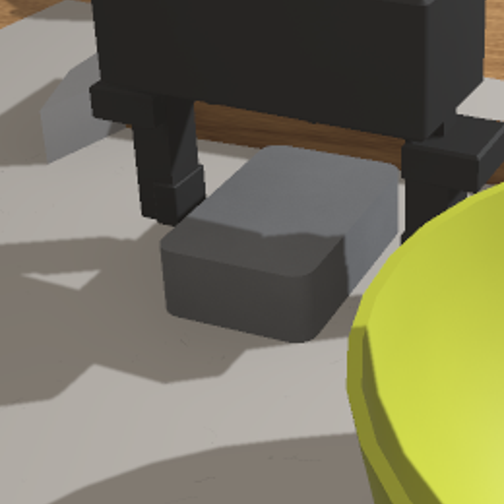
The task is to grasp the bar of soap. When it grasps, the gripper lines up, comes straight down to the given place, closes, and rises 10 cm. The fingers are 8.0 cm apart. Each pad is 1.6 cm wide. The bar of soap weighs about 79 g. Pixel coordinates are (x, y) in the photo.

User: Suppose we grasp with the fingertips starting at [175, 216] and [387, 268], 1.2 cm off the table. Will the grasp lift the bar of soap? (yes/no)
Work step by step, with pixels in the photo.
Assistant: Way in: clear.
The fingers overlap it by 1.1 cm from their tips.
Width at the pads: 5.2 cm
Once gripped, the pads press on it head-on.
Weight: about 79 g
Center of mass: [286, 236], 0.5 cm horizontally from the middle of where it's gripped
The pads can hold that.
Answer: yes
